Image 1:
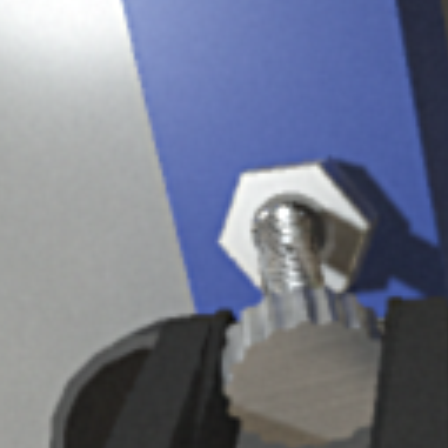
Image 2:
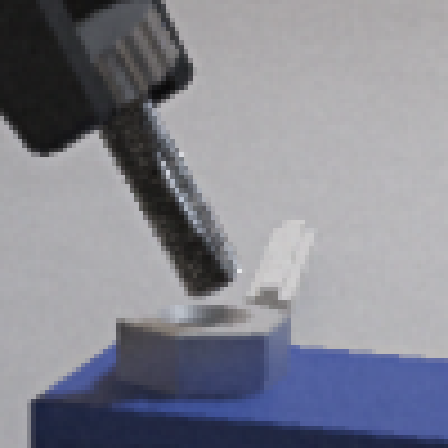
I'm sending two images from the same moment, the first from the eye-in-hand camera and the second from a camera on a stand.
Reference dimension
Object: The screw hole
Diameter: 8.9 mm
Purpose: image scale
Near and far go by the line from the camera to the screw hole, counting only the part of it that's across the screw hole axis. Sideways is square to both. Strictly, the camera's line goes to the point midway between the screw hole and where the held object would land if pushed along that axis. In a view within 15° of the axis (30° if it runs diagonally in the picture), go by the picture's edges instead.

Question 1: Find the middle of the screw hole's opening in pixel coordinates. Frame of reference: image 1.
x=293, y=233
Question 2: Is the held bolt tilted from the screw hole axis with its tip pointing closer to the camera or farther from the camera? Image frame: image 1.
Farther
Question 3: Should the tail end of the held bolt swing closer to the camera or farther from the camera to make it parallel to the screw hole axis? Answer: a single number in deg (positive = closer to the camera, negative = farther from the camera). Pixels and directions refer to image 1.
-6
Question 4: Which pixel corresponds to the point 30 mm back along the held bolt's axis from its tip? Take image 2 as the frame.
x=102, y=77
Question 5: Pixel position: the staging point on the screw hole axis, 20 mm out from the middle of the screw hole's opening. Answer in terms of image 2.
x=208, y=156
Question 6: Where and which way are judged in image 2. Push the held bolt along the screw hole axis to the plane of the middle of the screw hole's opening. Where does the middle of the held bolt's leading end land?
x=215, y=316
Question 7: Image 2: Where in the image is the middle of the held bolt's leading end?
x=216, y=281
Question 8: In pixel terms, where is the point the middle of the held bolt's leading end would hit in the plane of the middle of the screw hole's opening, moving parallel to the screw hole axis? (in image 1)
x=292, y=223
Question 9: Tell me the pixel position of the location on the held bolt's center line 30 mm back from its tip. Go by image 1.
x=308, y=358
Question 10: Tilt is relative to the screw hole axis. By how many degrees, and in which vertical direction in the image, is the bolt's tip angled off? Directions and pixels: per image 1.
29° up
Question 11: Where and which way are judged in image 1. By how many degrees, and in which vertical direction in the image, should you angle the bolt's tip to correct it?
29° down
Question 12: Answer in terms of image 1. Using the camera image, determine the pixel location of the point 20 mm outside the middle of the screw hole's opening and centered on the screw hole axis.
x=248, y=260
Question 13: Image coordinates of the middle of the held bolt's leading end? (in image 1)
x=283, y=228
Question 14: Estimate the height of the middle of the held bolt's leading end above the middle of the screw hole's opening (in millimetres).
4.4 mm
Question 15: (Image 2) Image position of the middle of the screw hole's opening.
x=204, y=315
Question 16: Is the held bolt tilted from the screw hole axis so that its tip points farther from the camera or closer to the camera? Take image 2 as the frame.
Farther
